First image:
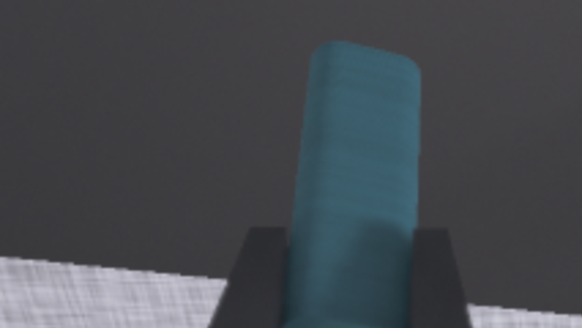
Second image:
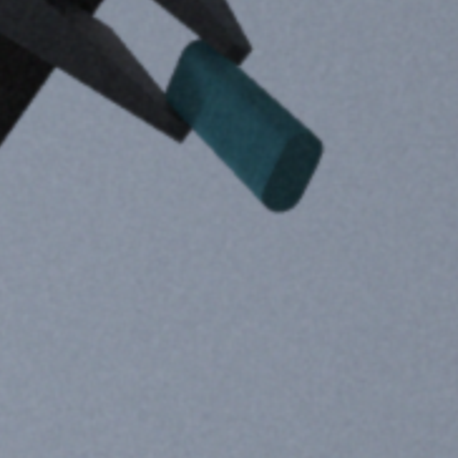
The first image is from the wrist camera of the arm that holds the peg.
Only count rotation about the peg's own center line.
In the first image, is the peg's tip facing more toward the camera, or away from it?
away
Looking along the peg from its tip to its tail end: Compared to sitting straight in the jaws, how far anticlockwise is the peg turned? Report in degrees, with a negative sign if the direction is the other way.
15.4
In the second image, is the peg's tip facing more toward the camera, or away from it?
toward
